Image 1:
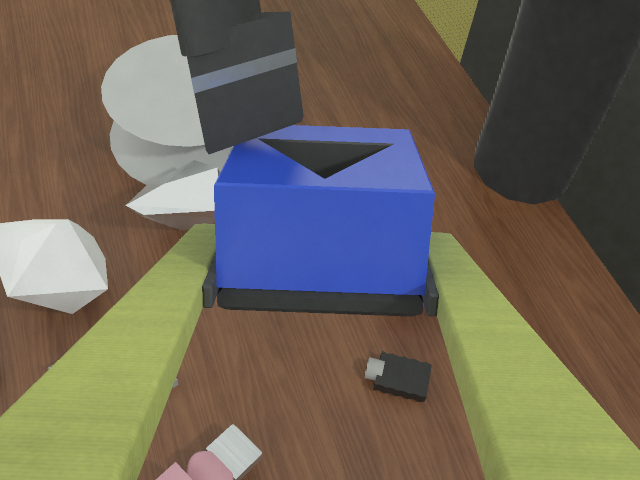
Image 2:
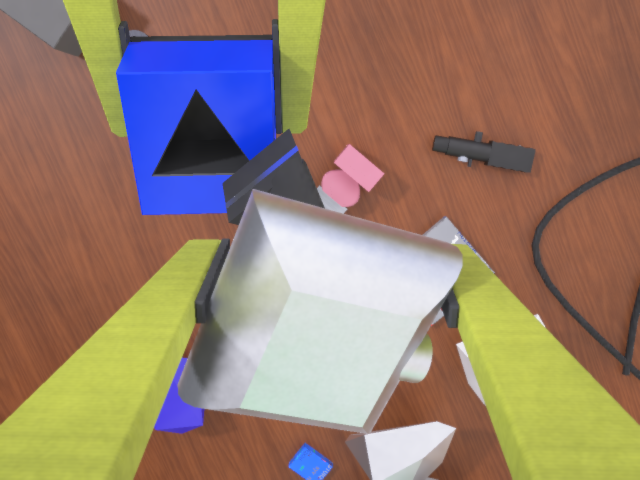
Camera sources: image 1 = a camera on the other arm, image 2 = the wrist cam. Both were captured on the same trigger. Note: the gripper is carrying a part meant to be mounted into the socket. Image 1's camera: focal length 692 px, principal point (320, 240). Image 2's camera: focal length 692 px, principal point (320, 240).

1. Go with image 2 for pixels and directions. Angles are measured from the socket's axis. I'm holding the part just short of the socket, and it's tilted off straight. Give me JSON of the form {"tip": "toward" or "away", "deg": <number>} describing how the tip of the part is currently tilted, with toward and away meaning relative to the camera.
{"tip": "away", "deg": 7}
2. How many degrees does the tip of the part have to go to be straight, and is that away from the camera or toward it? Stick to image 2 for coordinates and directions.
7°, toward the camera
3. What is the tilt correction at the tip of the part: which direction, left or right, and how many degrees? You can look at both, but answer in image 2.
Right, 7°
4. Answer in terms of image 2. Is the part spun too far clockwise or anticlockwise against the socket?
clockwise
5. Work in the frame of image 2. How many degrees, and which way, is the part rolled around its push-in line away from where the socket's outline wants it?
23° clockwise.
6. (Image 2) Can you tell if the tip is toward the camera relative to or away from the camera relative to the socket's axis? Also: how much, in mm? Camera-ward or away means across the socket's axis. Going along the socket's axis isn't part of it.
Away, 3.6 mm
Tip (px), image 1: (240, 130)
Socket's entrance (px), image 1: (325, 152)
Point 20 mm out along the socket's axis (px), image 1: (329, 42)
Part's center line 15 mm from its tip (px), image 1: (227, 53)
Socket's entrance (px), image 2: (202, 148)
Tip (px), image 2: (271, 171)
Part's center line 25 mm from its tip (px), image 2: (285, 219)
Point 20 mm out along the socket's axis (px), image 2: (195, 192)
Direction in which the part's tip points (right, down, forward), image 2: [-0.19, -0.51, 0.84]
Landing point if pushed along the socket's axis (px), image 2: (271, 167)
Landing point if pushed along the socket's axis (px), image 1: (240, 140)
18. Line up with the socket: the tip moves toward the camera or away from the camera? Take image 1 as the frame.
Toward
